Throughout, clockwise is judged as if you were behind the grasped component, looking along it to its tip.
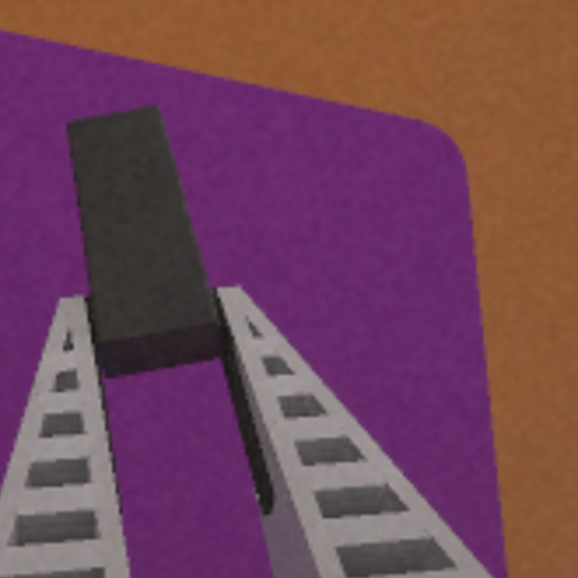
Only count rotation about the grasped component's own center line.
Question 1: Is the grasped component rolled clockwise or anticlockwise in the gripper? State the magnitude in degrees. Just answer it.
10° anticlockwise
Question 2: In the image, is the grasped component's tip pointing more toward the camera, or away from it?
Away
